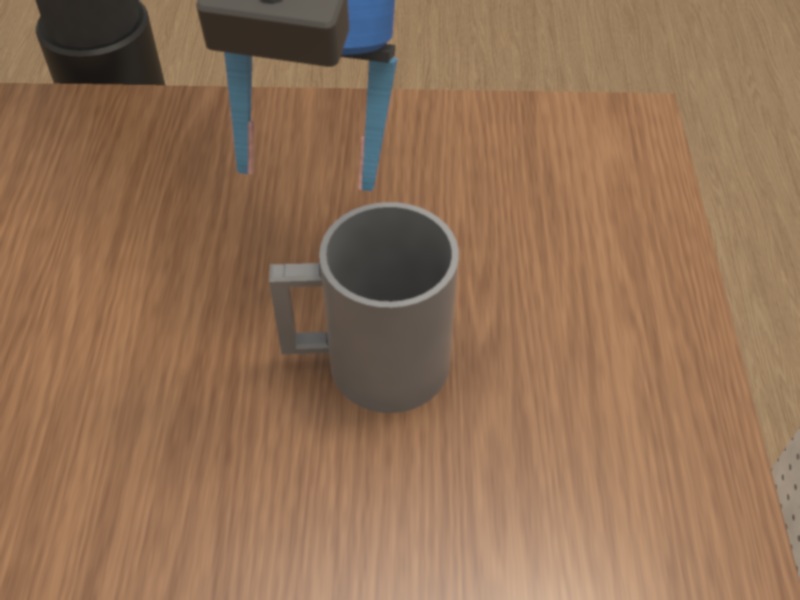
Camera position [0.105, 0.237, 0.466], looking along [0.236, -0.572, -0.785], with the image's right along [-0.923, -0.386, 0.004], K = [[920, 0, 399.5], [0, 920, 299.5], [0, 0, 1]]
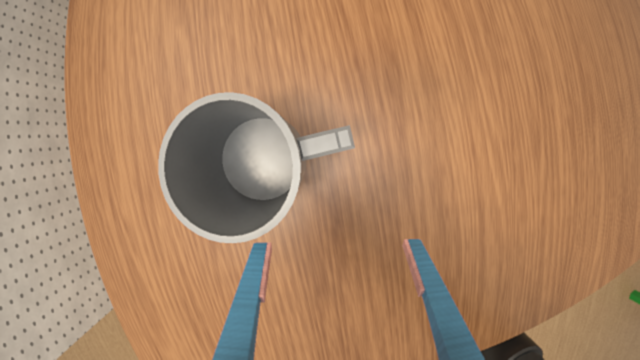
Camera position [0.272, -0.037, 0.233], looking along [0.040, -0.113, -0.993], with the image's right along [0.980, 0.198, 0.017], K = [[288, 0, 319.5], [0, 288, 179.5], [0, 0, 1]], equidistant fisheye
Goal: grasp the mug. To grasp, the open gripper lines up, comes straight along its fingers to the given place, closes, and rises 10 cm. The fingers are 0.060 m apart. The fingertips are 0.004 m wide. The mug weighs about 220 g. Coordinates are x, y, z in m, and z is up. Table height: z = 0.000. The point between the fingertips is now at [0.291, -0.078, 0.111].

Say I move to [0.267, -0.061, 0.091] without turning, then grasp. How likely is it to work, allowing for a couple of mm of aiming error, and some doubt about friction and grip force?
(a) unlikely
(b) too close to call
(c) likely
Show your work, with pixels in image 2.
Open fingertips: [237, 191] and [355, 190]
Their height above the table: 0.091 m
Way in: clear.
The fingers overlap it by 0.012 m from their tips.
Width at the pads: 0.006 m
Once gripped, the pads press on it head-on.
Weight: about 220 g
Center of mass: [259, 159]
The pads can hold that.
Answer: c
